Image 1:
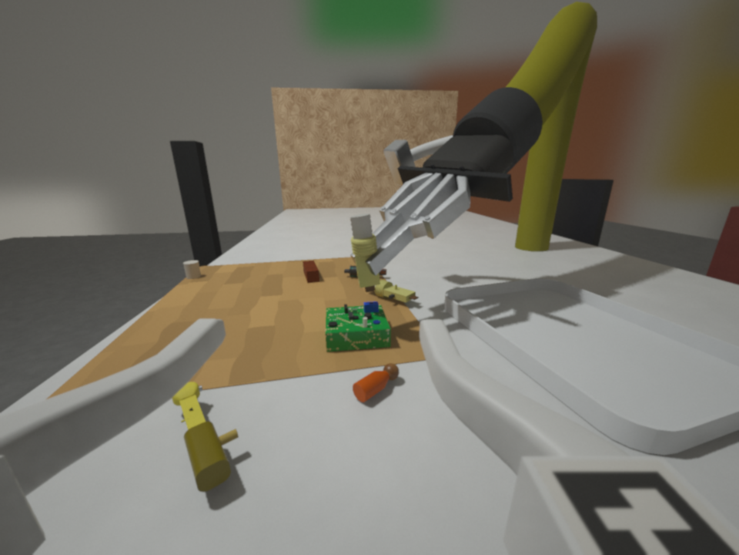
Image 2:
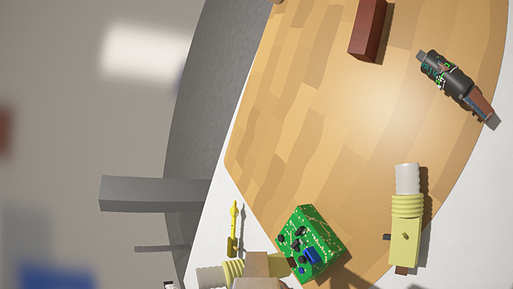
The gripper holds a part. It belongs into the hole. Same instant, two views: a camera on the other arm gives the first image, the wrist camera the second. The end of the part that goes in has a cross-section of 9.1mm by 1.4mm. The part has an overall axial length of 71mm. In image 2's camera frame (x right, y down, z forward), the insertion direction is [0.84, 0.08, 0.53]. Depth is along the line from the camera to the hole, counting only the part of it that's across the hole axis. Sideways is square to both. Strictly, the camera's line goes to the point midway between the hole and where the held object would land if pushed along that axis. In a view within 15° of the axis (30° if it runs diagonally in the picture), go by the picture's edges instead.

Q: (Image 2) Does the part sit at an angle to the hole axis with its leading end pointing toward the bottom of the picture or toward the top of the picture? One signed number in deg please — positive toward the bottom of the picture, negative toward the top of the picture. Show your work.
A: Leading end at (294, 261)
50 mm back along its center line: (228, 275)
If it were straight, that would be at (234, 278)
The difference has a component of 4.6 px toward the top of the picture
At about 1.48 px/mm, that's 4.6 / 1.48 = 3.1 mm
Its rear end leans asin(3.1 / 50) = 4° that way, so its leading end points toward the bottom of the picture
=> 4
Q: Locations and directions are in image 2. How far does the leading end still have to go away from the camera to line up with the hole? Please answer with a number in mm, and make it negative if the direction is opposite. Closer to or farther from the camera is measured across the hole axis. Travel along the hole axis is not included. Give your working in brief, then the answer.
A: Image 2: leading end at (294, 261), hole at (307, 256)
Image 1: leading end at (370, 291), hole at (371, 302)
Let g be the gap along the axis, d the offset away from image 2's camera, and s the offset downward in image 2
s ≈ 0.0 mm
In image 2 it looks 10.2 mm out along the axis: 0.74 g + 0.67 d = 10.2
In image 1 it looks 10.4 mm out along the axis: 0.92 g - 0.38 d - 0.09 s = 10.4
Solving: g = 12.1 mm, d = 1.9 mm
=> -1.9
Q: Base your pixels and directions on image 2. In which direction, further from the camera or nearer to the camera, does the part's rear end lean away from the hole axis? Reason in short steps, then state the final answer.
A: Leading end at (294, 261)
50 mm back along its center line: (228, 275)
If it were straight, that would be at (234, 278)
The difference has a component of 6.0 px further from the camera
At about 0.59 px/mm, that's 6.0 / 0.59 = 10.2 mm
Its rear end leans asin(10.2 / 50) = 12° that way, so its leading end points nearer to the camera
=> Further
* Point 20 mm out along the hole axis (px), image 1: (370, 282)
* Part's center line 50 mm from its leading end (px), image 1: (363, 240)
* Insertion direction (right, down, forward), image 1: [0.01, 0.95, 0.33]
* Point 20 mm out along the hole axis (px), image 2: (288, 263)
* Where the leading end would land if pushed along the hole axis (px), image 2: (306, 257)
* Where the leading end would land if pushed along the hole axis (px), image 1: (370, 303)
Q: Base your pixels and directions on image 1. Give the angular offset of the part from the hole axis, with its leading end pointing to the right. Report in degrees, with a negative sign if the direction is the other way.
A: 6
